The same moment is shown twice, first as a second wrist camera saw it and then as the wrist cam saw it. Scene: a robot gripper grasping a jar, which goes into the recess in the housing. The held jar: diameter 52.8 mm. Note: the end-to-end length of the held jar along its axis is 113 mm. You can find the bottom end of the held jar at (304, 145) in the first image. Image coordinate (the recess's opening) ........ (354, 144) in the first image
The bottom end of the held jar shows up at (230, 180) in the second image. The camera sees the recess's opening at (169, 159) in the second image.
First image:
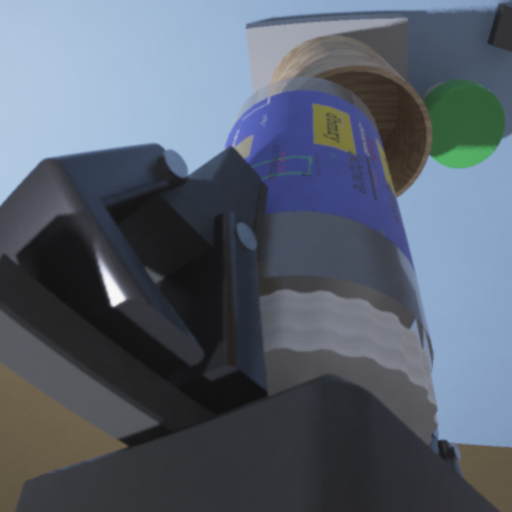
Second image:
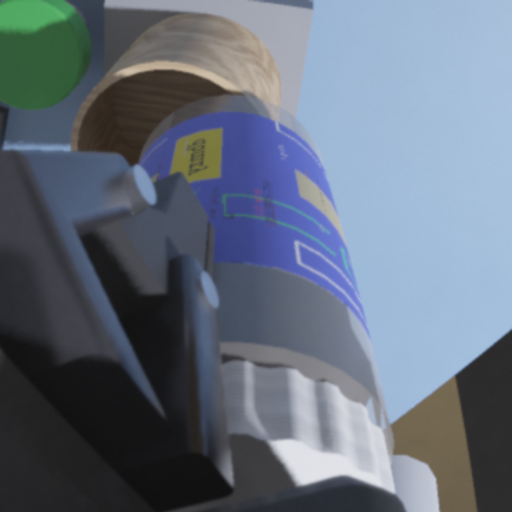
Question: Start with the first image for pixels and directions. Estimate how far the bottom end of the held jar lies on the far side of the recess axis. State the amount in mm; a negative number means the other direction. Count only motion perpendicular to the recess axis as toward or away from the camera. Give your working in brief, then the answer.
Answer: The first image: leading end at (304, 145), recess at (354, 144)
The second image: leading end at (230, 180), recess at (169, 159)
Let g be the gap along the axis, d the offset away from the first image's camera, and s the offset to the right in the first image
s ≈ -17.1 mm
In the first image it looks -7.0 mm out along the axis: 0.43 g + 0.9 d + 0.1 s = -7.0
In the second image it looks -1.3 mm out along the axis: 0.49 g - 0.73 d + 0.47 s = -1.3
Solving: g = 2.9 mm, d = -7.3 mm
Answer: -7.3
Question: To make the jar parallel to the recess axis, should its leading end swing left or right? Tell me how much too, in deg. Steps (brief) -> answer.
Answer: Leading end at (304, 145)
50 mm back along its center line: (302, 228)
If it were straight, that would be at (320, 218)
The difference has a component of 20.5 px left
At about 3.72 px/mm, that's 20.5 / 3.72 = 5.5 mm
Its back end leans asin(5.5 / 50) = 6° that way, so its leading end points right
Answer: 6° left
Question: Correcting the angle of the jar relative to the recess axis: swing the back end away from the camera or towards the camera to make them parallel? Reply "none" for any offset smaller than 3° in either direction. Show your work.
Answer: Leading end at (304, 145)
50 mm back along its center line: (302, 228)
If it were straight, that would be at (320, 218)
The difference has a component of 3.9 px away from the camera
At about 3.15 px/mm, that's 3.9 / 3.15 = 1.2 mm
Its back end leans asin(1.2 / 50) = 1° that way, so its leading end points towards the camera
Answer: none
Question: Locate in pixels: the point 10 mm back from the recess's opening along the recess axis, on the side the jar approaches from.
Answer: (359, 155)
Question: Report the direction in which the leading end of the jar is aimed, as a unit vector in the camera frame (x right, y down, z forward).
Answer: [0.02, -0.65, 0.76]
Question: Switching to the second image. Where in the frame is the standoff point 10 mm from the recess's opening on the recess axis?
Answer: (162, 175)
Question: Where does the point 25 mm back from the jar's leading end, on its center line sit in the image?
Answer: (230, 225)
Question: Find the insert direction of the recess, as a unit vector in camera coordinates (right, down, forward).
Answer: [0.13, -0.68, 0.73]
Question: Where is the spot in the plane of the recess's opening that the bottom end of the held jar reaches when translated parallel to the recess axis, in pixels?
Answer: (231, 175)
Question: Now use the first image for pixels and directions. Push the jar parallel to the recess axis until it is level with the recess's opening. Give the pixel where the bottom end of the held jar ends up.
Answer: (303, 142)
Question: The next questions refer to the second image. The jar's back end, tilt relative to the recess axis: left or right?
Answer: Right
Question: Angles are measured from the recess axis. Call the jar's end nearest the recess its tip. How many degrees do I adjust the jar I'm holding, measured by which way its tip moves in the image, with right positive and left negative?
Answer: 5°
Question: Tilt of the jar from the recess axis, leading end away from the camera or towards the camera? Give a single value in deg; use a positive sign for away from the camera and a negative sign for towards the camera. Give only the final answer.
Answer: 4
